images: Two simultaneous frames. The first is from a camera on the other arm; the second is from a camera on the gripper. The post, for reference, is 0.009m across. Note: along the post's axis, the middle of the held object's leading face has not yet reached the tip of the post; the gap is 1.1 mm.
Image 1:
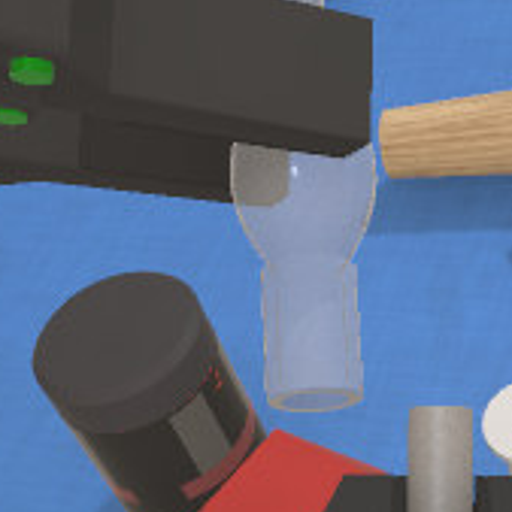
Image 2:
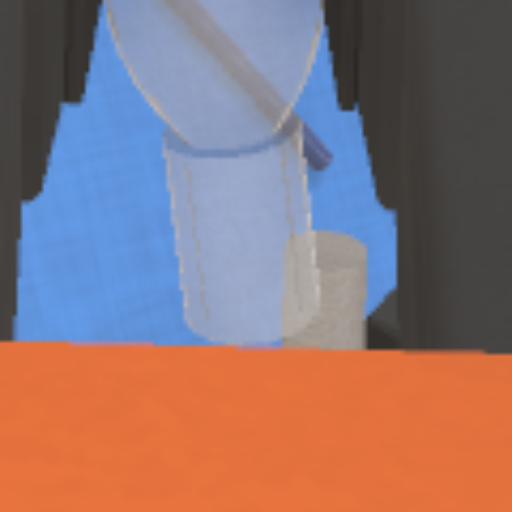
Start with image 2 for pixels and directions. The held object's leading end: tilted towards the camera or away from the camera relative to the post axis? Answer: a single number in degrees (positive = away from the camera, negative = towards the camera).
1
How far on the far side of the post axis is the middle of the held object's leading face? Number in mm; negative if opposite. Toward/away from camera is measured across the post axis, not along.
-15.8
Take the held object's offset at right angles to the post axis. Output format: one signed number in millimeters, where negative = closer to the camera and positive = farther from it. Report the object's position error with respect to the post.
-15.8
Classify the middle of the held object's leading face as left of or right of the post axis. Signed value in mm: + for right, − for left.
-7.3
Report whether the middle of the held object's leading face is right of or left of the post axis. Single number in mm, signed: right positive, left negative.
-7.3
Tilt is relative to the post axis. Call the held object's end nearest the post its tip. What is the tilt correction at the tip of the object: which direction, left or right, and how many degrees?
Left, 8°
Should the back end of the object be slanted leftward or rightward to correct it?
It should be slanted rightward.
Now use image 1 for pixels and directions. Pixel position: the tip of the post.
(440, 409)
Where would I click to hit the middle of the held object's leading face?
(315, 401)
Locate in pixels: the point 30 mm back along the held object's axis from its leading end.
(304, 199)
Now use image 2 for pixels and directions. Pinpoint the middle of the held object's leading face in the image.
(253, 310)
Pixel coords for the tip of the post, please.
(325, 250)
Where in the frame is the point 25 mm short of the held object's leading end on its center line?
(224, 72)
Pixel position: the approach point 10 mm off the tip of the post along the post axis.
(329, 161)
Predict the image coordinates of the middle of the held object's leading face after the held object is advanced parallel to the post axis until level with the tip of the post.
(253, 320)
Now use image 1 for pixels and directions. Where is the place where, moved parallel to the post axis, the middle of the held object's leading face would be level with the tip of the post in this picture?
(315, 408)
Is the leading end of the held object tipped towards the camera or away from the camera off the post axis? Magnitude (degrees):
towards, 7°
